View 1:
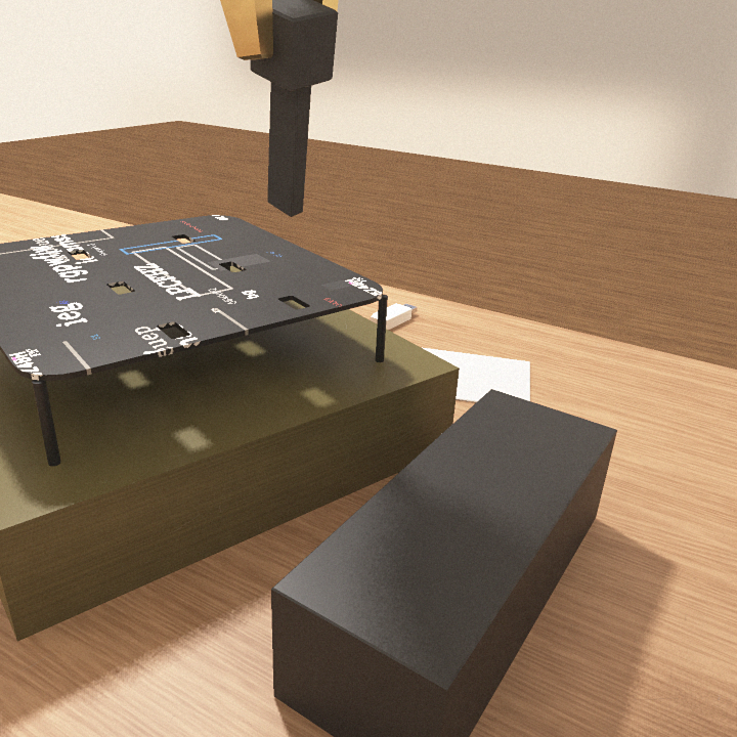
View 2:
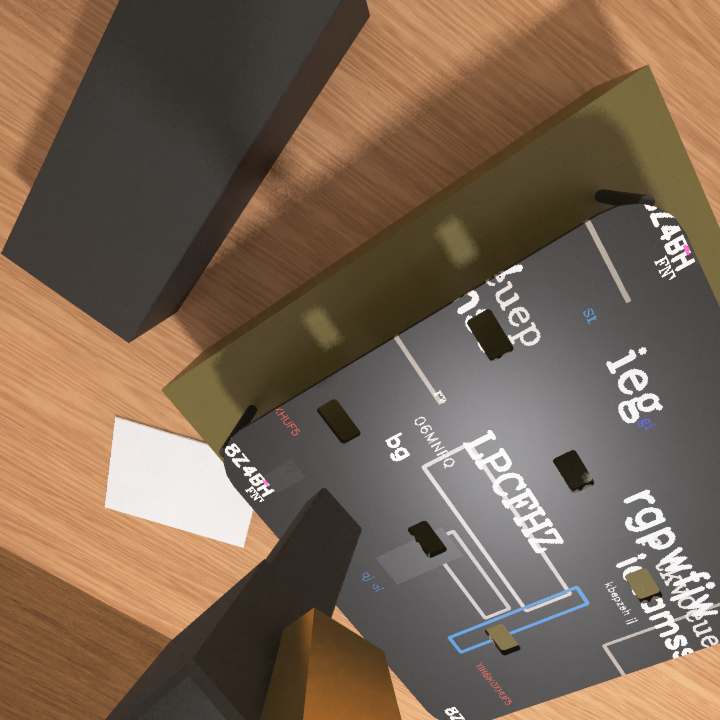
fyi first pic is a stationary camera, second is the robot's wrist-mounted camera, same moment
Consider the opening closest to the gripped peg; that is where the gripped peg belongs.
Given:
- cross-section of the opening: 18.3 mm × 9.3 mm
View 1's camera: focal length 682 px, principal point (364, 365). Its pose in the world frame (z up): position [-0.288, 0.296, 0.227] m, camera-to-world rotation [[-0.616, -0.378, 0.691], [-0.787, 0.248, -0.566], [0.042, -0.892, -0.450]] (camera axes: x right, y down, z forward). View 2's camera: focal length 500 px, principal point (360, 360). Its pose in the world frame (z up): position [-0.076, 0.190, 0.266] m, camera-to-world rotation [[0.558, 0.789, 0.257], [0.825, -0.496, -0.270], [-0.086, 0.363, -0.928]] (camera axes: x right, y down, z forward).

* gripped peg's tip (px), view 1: (285, 207)
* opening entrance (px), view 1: (293, 302)
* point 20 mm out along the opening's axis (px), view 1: (293, 264)
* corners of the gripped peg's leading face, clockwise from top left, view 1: (268, 202), (279, 197), (302, 212), (290, 217)
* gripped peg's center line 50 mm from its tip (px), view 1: (289, 107)
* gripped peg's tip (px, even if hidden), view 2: (333, 516)
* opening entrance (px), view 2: (338, 421)
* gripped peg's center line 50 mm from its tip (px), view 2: (286, 608)
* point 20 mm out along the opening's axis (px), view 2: (331, 449)
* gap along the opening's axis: 47 mm
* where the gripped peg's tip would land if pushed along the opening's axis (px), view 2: (350, 437)
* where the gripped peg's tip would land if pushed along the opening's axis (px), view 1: (285, 297)
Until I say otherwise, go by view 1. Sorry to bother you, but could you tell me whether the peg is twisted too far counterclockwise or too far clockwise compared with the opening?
Counterclockwise
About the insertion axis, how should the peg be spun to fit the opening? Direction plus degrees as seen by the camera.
CW 11°
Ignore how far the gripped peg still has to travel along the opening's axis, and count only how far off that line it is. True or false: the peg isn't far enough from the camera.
False
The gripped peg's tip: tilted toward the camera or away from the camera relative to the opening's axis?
away
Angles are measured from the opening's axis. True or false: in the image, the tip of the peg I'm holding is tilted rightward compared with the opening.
False
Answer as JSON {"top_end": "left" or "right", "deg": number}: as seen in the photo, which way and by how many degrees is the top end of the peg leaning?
{"top_end": "right", "deg": 3}
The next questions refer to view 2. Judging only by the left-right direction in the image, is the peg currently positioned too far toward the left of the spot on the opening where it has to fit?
No
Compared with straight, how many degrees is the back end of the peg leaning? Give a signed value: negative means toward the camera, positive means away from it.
-16°
